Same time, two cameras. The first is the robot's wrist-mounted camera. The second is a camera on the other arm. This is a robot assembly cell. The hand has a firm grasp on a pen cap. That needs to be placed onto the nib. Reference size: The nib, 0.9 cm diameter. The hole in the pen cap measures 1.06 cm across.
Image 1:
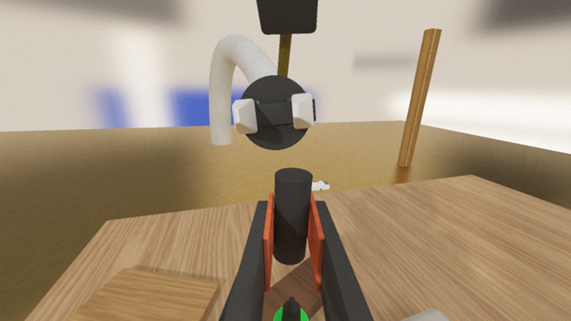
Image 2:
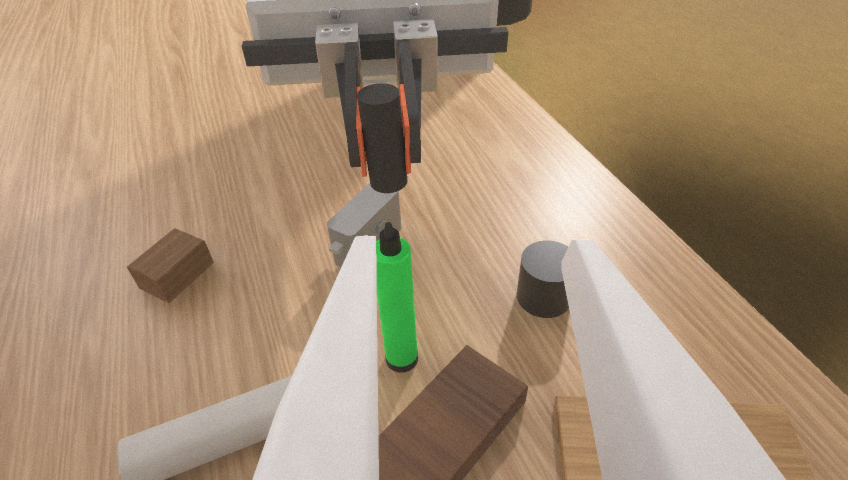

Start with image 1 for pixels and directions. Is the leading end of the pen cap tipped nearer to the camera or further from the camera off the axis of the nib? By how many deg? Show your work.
If it were straight, the pen cap would be seen about 47° from end-on
It's seen about 47° from end-on
Its top leans 47 - 47 = 0°
=> 0°

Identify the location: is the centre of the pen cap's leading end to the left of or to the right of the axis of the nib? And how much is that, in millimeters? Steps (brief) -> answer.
Leading end at (289,252), nib at (291,299)
Gap along the axis ≈ 23.2 mm
Pushed straight on, it lands at (287,293)
Its miss has a component of 4.5 px to the left
Scale that way ≈ 2.23 px/mm
Offset = 4.5 / 2.23 = 2.0 mm
=> Left, 2.0 mm

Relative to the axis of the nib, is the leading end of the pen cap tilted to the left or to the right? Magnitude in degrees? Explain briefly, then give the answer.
Leading end at (289,252)
30 mm back along its center line: (292,188)
If it were straight, that would be at (291,188)
The difference has a component of 1.9 px to the right
At about 2.69 px/mm, that's 1.9 / 2.69 = 0.7 mm
Its top leans asin(0.7 / 30) = 1° that way, so its leading end points to the left
=> Left, 1°

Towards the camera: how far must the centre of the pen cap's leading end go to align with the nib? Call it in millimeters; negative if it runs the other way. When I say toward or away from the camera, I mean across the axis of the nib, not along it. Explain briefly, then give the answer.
Image 1: leading end at (289,252), nib at (291,299)
Image 2: leading end at (389,182), nib at (388,224)
Let g be the gap along the axis, d the offset away from image 1's camera, and s the offset to the right in image 1
s ≈ -2.0 mm
In image 1 it looks 16.3 mm out along the axis: 0.61 g + 0.79 d + 0.01 s = 16.3
In image 2 it looks 15.3 mm out along the axis: 0.74 g - 0.67 d + 0.05 s = 15.3
Solving: g = 23.3 mm, d = 2.7 mm
=> 2.7

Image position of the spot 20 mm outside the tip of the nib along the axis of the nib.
(293,263)

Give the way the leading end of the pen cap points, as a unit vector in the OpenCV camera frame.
[-0.04, 0.94, 0.34]

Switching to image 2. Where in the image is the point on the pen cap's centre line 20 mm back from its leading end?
(383,135)

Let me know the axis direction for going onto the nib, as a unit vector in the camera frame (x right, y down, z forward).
[0.03, 0.72, 0.70]

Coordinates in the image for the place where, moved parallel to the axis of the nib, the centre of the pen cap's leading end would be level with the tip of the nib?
(393,228)
